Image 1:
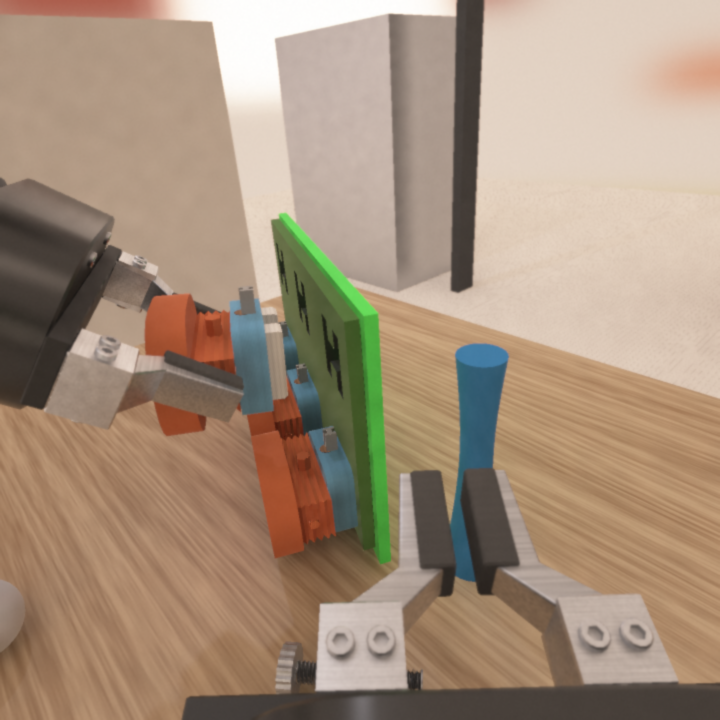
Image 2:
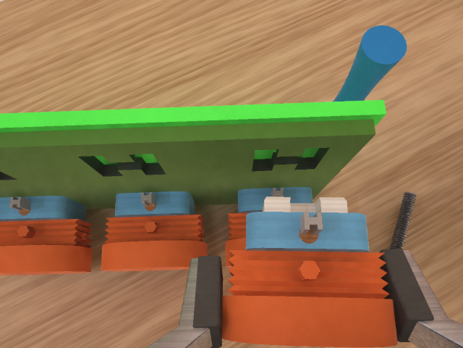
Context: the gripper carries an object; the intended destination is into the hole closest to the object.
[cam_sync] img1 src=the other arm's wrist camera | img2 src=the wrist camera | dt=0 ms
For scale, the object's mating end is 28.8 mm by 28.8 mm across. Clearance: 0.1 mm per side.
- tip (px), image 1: x=281, y=350
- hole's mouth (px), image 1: x=332, y=355
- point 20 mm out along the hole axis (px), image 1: x=286, y=364
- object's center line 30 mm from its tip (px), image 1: x=206, y=359
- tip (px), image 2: x=299, y=206
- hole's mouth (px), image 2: x=287, y=160
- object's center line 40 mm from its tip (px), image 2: x=303, y=316
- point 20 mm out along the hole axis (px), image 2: x=291, y=206
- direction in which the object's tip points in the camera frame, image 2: [0.02, -0.95, 0.32]
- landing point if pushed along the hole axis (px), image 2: x=295, y=154
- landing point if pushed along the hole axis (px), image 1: x=331, y=341
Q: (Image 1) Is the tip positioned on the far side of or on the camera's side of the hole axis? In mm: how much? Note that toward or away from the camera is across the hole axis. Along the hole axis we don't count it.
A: camera's side, 5.3 mm
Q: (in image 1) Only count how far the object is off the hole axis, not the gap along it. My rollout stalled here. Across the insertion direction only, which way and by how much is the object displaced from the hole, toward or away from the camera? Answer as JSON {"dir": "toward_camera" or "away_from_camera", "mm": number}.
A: {"dir": "toward_camera", "mm": 5.3}
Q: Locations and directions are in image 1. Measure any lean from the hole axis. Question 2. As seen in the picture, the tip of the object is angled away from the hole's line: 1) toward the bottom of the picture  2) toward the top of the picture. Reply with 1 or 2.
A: 1
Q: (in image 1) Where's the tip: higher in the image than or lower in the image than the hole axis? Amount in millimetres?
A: higher, 5.9 mm
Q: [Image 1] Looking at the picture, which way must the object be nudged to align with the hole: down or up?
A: Down
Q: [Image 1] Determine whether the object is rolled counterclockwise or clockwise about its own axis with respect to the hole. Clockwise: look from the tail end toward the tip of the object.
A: counterclockwise
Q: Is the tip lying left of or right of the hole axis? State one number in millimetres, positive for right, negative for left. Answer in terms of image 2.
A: 3.4
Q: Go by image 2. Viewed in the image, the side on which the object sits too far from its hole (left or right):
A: Right
